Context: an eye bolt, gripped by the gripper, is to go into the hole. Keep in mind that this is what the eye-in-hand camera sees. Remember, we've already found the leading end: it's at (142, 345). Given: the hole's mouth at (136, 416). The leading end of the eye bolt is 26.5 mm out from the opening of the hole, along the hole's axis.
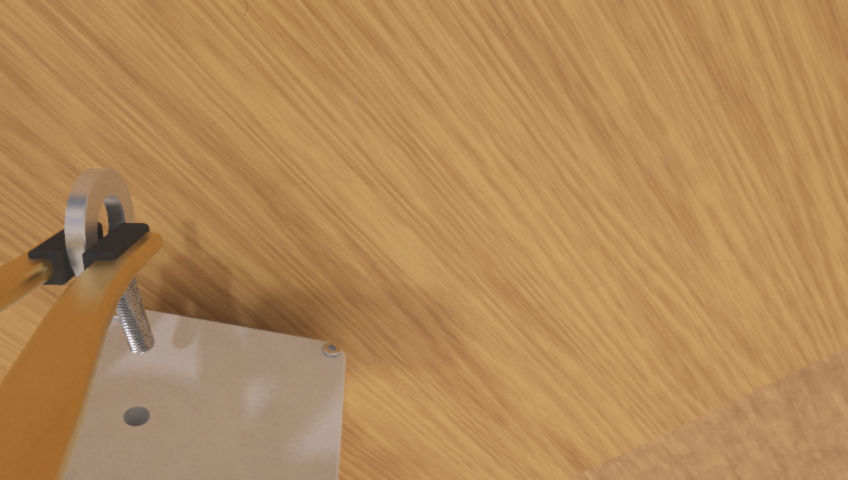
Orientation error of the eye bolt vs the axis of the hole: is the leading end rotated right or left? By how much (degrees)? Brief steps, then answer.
Leading end at (142, 345)
30 mm back along its center line: (111, 253)
If it were straight, that would be at (149, 248)
The difference has a component of 37.3 px left
At about 5.02 px/mm, that's 37.3 / 5.02 = 7.4 mm
Its tail end leans asin(7.4 / 30) = 14° that way, so its leading end points right
Final answer: Right, 14°
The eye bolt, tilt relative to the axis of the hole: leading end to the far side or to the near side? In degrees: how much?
Far side, 2°
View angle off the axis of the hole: 39°
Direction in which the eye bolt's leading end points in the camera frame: [-0.06, 0.78, 0.63]
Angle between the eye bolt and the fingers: 70°
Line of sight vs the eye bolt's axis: 45°
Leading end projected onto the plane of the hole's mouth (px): (137, 415)
